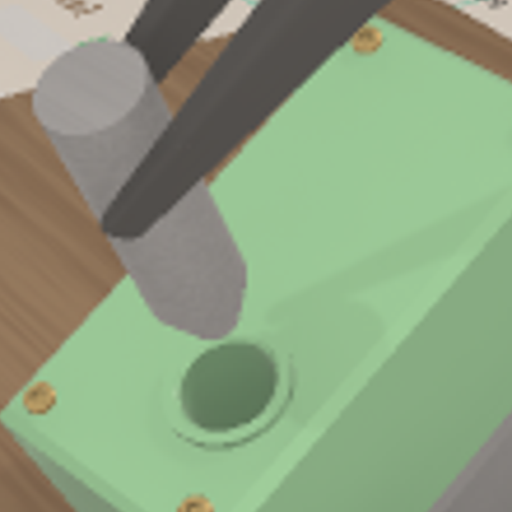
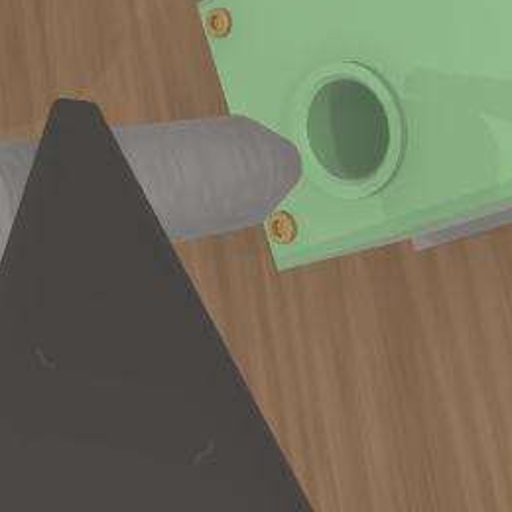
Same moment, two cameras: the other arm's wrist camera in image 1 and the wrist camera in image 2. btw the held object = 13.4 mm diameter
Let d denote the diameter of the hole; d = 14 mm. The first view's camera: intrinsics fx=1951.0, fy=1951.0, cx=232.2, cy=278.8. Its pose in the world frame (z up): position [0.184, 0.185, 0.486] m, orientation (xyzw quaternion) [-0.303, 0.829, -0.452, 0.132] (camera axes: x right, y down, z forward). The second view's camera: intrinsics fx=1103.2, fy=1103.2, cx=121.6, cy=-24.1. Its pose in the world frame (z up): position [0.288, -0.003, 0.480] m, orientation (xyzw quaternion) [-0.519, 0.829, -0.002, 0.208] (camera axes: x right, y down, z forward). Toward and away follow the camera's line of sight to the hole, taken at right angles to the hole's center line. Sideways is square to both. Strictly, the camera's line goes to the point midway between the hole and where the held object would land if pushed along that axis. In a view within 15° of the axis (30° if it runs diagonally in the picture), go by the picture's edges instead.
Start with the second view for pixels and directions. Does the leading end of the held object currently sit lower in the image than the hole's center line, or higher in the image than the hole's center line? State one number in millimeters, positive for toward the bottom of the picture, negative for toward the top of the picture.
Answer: +3.3
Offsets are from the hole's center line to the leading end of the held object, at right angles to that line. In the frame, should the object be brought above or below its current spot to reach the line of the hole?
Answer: Above
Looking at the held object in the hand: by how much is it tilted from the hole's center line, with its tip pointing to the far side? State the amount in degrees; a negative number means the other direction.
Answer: +2
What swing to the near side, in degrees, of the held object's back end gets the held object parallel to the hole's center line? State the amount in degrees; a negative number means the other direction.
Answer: -2
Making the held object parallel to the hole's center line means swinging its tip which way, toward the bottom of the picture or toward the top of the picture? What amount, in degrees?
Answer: down, 1°
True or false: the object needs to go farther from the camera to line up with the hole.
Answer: True
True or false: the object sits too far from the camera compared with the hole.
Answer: False
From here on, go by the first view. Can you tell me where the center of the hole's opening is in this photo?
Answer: (226, 383)
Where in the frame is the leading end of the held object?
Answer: (215, 318)
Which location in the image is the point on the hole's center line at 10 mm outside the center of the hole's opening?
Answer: (202, 345)
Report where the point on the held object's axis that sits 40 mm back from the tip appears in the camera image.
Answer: (112, 128)
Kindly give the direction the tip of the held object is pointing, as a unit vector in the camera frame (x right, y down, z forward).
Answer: [0.28, 0.55, 0.78]
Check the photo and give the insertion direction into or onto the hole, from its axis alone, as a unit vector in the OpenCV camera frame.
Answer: [0.31, 0.54, 0.78]
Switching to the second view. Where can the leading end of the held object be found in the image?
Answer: (280, 163)
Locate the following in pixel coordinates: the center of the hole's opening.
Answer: (342, 129)
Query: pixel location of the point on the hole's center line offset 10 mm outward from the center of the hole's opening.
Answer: (296, 135)
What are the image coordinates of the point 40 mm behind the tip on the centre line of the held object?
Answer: (30, 204)
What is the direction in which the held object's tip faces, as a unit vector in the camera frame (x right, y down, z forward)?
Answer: [0.73, 0.01, 0.68]
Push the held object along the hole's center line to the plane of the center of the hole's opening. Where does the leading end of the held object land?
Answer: (363, 151)
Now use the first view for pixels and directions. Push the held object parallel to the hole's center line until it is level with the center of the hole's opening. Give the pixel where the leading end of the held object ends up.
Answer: (255, 384)
